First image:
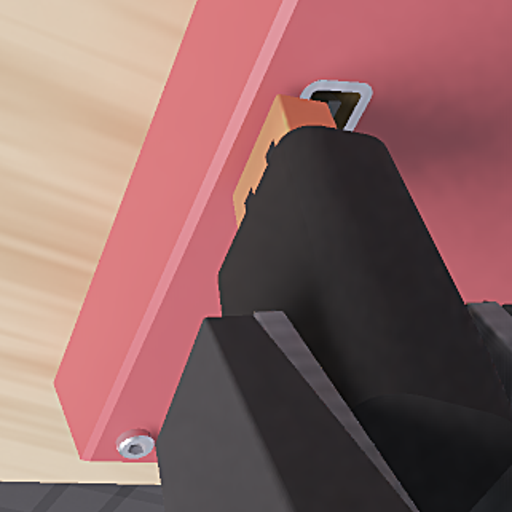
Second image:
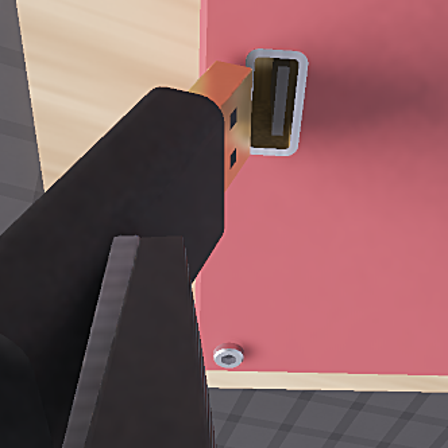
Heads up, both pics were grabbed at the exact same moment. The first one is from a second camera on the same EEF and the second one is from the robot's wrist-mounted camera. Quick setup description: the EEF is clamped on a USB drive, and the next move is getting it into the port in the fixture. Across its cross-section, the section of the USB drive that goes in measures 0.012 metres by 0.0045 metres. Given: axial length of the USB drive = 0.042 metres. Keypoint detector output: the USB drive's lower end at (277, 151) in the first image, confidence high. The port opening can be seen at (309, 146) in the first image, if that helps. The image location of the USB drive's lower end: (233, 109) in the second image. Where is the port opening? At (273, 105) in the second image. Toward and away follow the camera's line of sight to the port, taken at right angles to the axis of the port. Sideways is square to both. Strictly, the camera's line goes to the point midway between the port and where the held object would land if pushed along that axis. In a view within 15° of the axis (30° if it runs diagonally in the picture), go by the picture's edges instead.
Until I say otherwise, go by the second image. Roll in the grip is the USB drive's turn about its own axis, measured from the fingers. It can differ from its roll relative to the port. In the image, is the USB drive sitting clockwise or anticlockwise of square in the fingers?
clockwise
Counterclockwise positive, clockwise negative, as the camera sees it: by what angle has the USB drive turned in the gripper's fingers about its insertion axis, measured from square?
-5°
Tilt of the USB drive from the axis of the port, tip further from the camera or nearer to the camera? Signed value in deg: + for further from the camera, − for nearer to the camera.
0
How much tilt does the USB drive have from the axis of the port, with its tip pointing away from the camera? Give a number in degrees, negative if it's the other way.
0
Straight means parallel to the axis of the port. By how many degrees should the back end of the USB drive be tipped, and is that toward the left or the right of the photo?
20°, toward the right.
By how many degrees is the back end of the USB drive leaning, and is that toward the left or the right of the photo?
20°, toward the left.
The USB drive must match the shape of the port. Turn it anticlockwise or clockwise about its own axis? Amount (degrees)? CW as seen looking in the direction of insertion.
Clockwise, 2°
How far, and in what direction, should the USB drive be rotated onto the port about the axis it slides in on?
2 degrees clockwise
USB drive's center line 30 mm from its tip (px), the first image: (335, 363)
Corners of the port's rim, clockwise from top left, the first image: (313, 89), (363, 92), (305, 199), (260, 196)
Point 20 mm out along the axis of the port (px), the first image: (441, 275)
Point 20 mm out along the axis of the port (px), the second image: (276, 213)
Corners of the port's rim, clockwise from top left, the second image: (255, 56), (299, 59), (289, 149), (248, 147)
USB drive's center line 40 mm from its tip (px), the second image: (15, 387)
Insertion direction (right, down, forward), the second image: [-0.05, -0.58, 0.81]
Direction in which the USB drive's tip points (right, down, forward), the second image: [0.30, -0.54, 0.78]
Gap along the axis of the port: 1.9 mm
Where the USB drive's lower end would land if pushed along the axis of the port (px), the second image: (234, 100)
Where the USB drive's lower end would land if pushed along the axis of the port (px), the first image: (267, 141)
